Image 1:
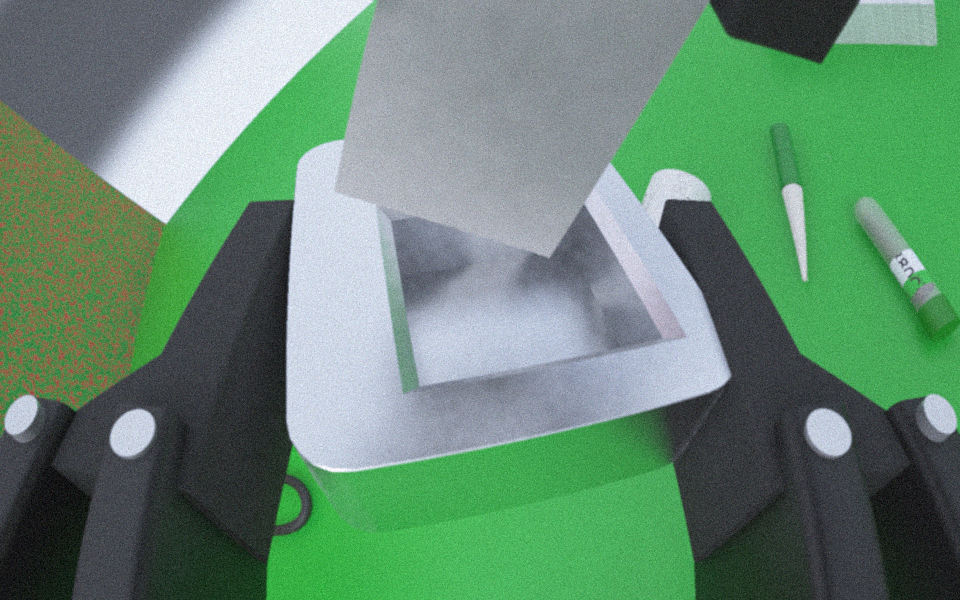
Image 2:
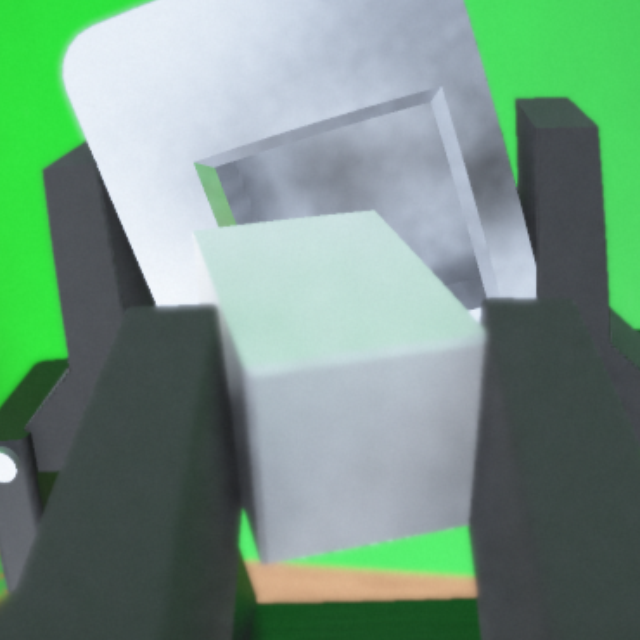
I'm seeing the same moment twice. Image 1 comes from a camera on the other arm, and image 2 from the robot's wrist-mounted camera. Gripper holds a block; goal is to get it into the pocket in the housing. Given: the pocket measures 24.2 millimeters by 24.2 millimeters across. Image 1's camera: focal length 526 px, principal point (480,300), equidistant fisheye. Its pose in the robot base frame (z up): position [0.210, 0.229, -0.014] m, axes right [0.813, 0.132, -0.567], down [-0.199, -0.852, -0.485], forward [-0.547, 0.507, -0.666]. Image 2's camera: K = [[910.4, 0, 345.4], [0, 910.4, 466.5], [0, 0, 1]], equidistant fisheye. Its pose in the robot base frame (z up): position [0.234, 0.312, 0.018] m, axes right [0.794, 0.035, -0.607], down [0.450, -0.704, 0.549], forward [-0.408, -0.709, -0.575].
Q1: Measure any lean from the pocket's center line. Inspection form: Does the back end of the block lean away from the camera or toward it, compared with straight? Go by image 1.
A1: The back end leans 4° toward the camera.
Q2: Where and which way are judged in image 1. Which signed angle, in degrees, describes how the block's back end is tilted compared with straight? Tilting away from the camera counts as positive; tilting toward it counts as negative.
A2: -4°
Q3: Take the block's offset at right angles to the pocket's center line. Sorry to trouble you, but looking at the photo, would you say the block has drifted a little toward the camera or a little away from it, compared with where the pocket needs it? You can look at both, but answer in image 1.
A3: toward
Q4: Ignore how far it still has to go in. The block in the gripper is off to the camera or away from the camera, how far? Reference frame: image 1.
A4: To the camera, 1 mm.
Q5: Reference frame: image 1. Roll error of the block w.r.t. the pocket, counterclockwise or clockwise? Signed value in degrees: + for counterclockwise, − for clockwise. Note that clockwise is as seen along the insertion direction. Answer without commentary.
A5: -17
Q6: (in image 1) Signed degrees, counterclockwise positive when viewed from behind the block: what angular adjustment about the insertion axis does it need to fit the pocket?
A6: +17
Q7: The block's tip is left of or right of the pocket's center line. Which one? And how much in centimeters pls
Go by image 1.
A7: Left, 0.6 cm
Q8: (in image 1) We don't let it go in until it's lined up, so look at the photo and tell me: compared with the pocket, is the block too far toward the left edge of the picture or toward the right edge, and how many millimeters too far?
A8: Toward the left edge, 6 mm
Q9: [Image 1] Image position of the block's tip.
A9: (455,164)
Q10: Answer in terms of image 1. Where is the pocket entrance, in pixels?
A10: (515,262)
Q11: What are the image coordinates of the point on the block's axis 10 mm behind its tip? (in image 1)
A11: (494,66)
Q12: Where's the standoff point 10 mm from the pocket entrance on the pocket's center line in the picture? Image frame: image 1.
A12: (520,184)
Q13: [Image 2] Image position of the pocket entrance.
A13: (354,240)
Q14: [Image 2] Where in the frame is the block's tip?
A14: (287,301)
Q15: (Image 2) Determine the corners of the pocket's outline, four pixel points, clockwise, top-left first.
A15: (211,171), (431,104), (489,311), (286,363)
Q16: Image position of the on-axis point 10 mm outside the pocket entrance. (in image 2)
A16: (348,272)
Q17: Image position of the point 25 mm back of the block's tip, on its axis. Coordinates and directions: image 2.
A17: (361,438)
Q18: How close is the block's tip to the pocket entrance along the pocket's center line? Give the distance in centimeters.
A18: 1.3 cm
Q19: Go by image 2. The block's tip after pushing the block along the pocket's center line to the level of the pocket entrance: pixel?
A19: (301,255)
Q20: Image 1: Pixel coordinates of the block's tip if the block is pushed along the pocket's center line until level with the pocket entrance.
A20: (459,271)
